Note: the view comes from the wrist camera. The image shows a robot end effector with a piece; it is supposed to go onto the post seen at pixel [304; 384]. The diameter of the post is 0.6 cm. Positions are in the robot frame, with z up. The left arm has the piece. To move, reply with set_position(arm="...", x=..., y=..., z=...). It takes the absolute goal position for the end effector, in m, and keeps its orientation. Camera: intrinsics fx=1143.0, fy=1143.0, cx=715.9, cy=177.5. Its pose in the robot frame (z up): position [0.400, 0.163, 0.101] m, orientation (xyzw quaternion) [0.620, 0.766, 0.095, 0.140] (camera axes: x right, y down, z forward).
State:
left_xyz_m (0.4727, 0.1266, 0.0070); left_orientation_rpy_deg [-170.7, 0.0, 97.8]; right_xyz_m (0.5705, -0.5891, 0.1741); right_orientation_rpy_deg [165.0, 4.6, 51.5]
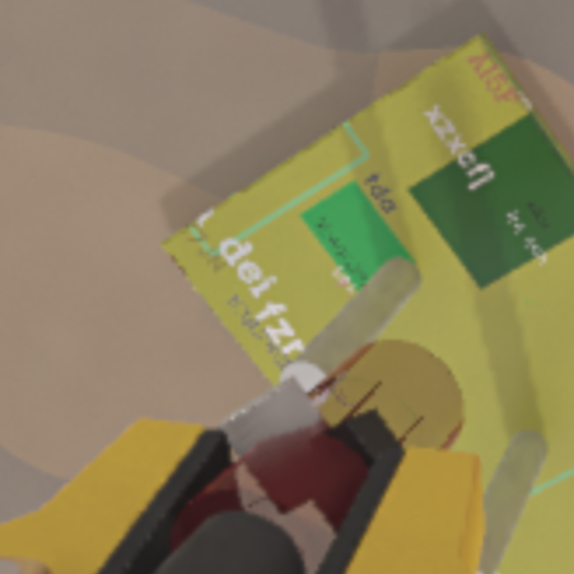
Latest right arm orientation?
[165.0, 4.6, 51.5]

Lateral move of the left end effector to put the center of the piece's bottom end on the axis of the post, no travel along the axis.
set_position(arm="left", x=0.4739, y=0.1147, z=0.0070)
